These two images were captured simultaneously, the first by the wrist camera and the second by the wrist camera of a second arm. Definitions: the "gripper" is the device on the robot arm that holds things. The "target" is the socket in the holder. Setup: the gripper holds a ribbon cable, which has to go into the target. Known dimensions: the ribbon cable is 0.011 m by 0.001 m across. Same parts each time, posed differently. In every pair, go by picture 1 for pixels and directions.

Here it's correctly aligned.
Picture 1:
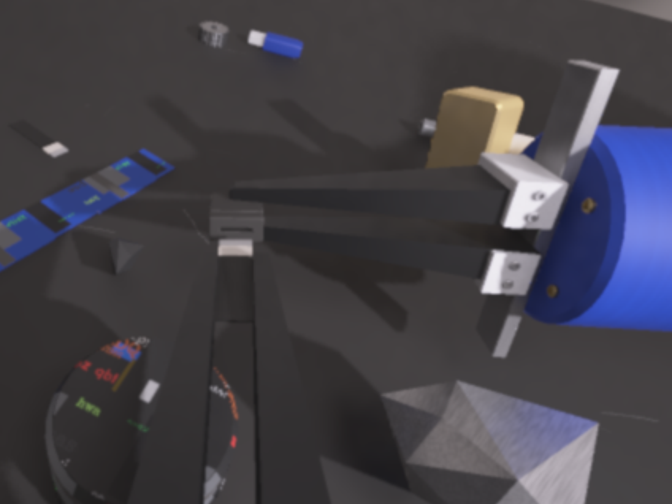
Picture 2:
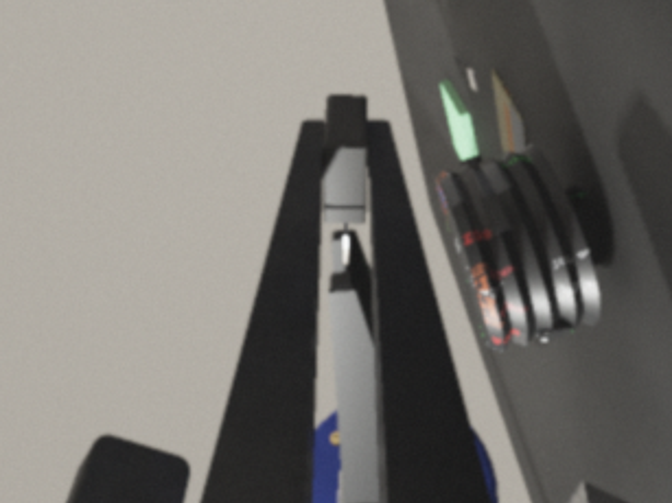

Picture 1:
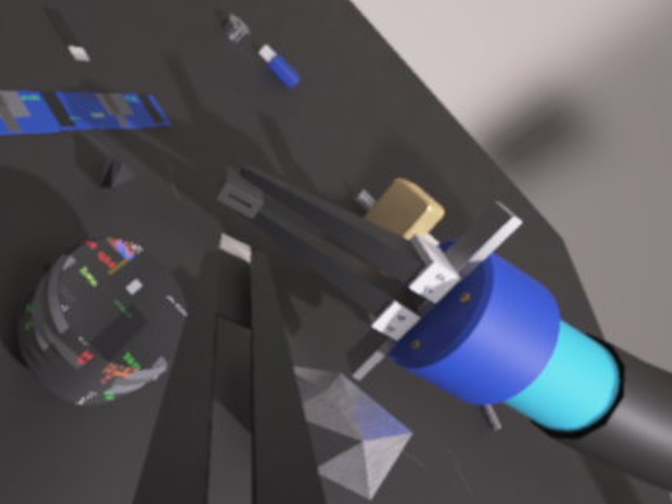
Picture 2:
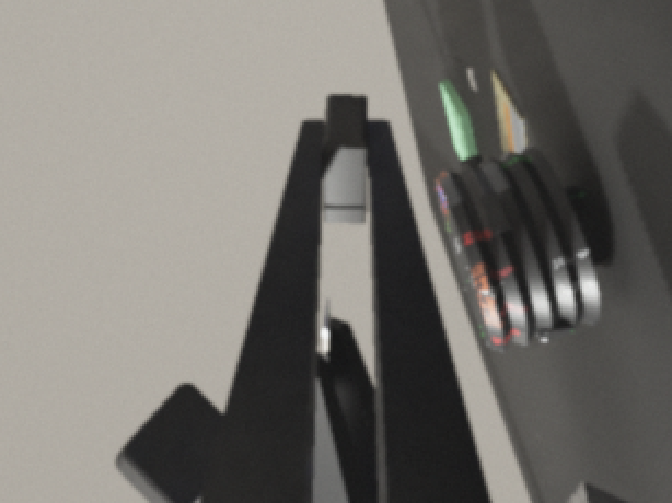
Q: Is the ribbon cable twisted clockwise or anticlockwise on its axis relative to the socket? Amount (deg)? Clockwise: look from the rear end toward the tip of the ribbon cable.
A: 2° anticlockwise
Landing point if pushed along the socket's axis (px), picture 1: (236, 185)
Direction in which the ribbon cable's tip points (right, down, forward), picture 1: [0.03, -0.47, 0.88]
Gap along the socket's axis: 52 mm
